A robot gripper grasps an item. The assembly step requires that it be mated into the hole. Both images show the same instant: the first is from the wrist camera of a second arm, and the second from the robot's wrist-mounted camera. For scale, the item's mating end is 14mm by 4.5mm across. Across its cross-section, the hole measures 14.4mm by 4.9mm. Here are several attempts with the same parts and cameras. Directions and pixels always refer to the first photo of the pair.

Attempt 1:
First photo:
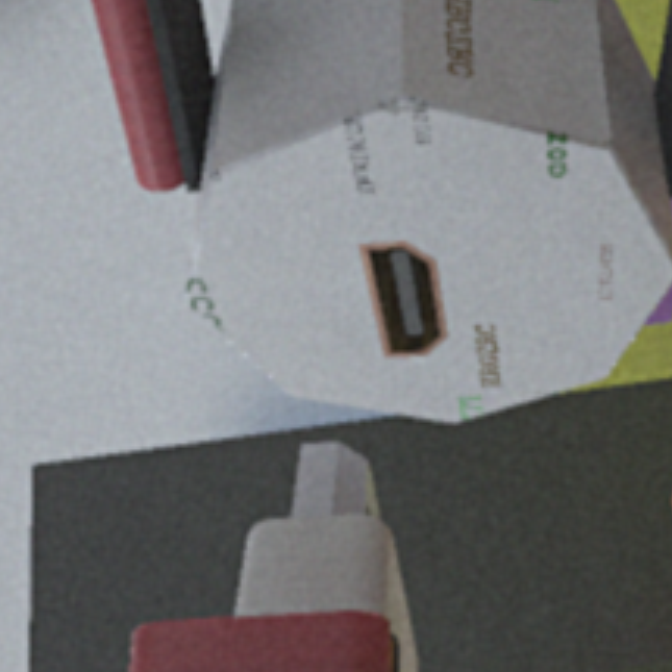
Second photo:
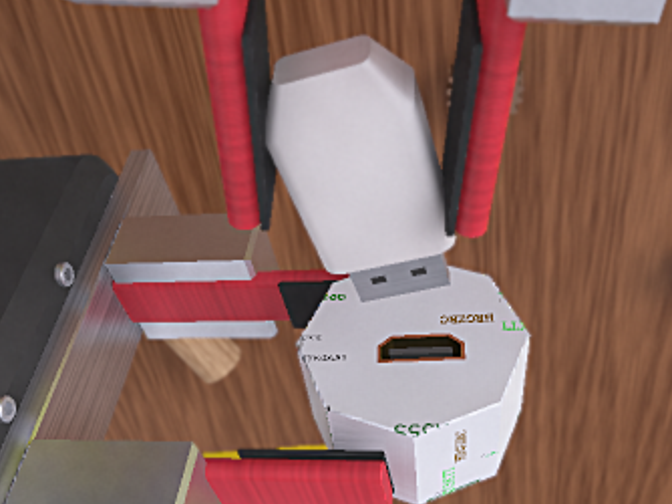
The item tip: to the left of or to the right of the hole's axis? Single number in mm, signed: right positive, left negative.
-4.4
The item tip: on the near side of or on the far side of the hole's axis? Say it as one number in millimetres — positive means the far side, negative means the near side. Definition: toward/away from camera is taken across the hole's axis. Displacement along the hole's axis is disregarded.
-1.1
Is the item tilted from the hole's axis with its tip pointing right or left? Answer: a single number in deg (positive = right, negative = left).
2
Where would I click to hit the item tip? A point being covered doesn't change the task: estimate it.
(348, 504)
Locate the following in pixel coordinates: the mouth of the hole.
(407, 302)
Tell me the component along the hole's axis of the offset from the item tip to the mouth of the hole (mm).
20.6 mm

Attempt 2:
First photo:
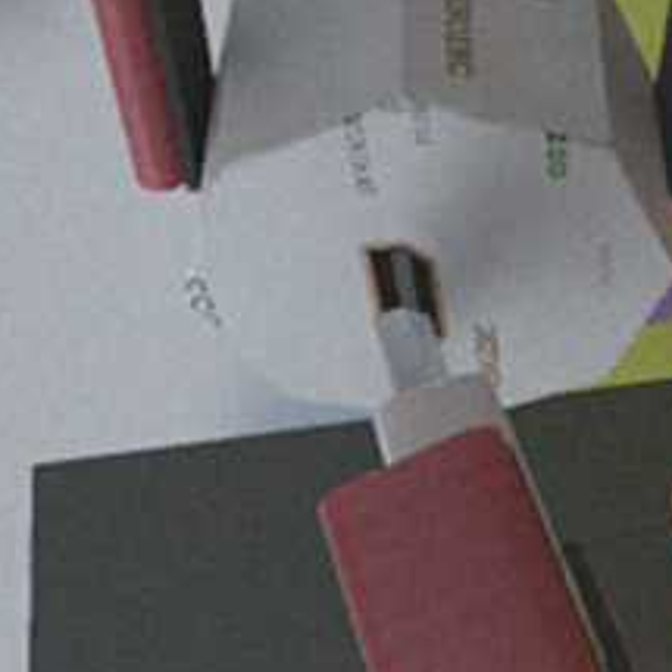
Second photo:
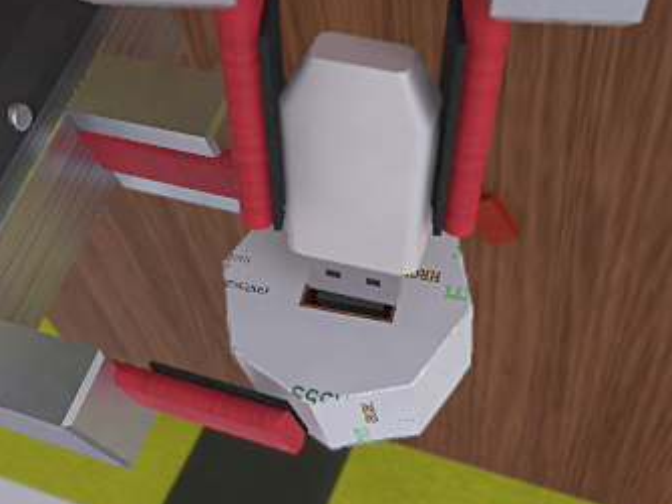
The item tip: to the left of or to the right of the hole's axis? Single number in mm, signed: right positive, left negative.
0.1
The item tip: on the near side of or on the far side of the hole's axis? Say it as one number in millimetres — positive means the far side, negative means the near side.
1.7
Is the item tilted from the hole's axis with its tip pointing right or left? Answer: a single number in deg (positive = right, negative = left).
-17
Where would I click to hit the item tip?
(408, 354)
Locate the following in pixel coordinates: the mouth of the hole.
(407, 302)
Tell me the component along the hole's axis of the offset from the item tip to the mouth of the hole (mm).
4.3 mm

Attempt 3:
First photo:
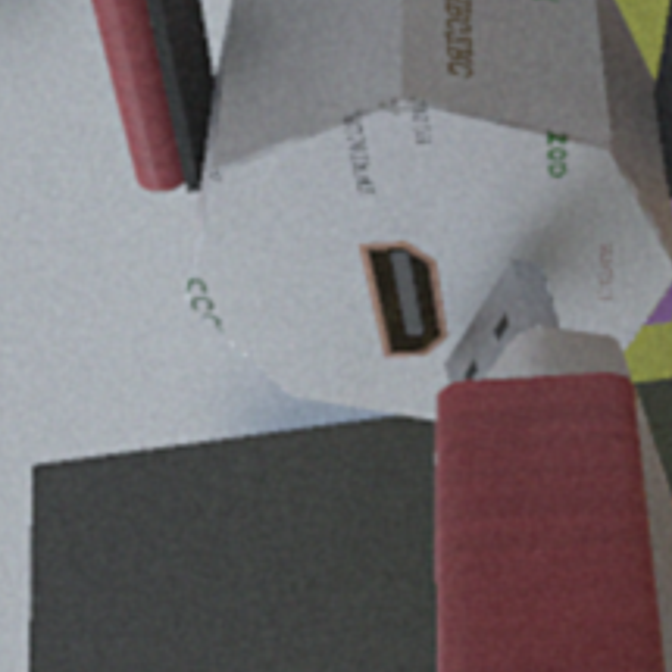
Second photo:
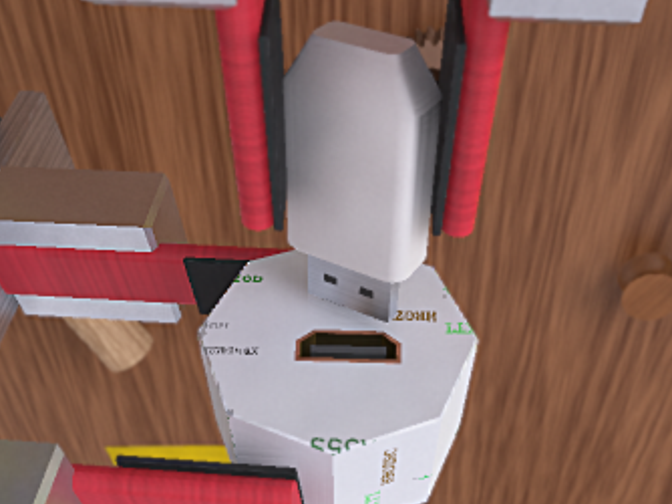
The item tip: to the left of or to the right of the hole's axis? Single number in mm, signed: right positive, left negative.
7.8
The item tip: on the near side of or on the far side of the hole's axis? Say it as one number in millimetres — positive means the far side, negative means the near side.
0.2
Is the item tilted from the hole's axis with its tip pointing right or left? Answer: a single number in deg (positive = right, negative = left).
-10
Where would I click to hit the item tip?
(499, 314)
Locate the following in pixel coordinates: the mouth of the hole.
(407, 302)
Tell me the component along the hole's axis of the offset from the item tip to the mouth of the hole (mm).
1.3 mm

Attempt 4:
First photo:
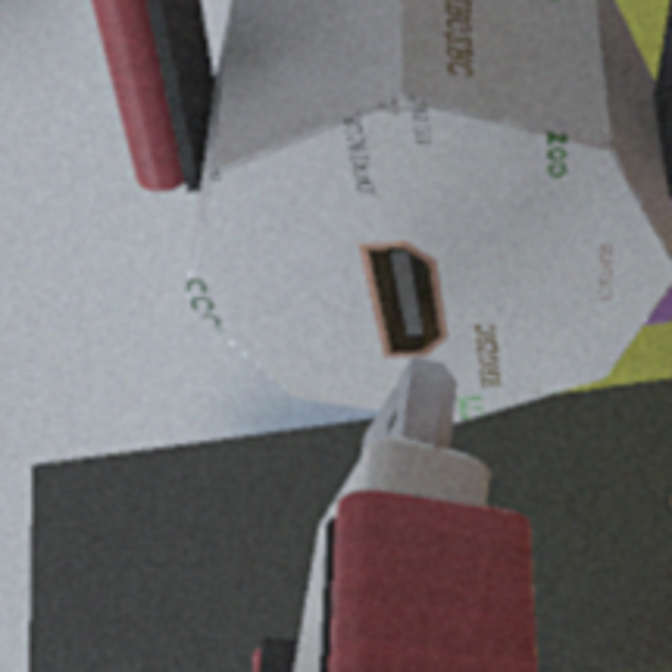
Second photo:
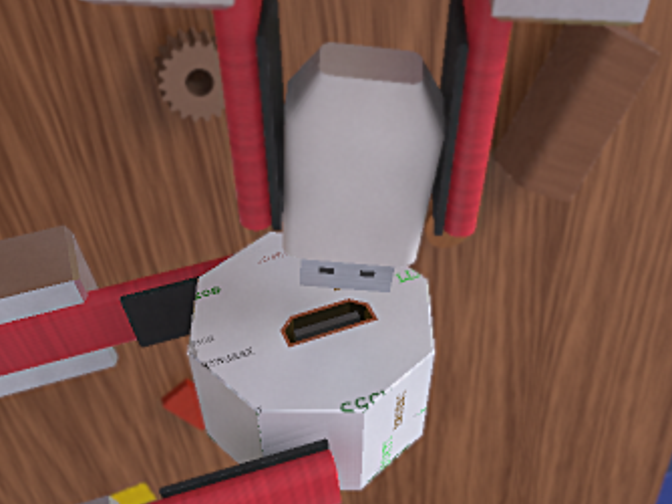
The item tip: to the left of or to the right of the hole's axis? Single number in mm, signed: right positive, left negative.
0.6
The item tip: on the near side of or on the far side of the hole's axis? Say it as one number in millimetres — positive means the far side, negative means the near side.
3.2
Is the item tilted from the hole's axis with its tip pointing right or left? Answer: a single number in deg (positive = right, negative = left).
7
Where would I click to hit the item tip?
(413, 402)
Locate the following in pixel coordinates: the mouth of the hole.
(407, 302)
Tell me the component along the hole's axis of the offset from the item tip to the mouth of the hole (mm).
8.2 mm
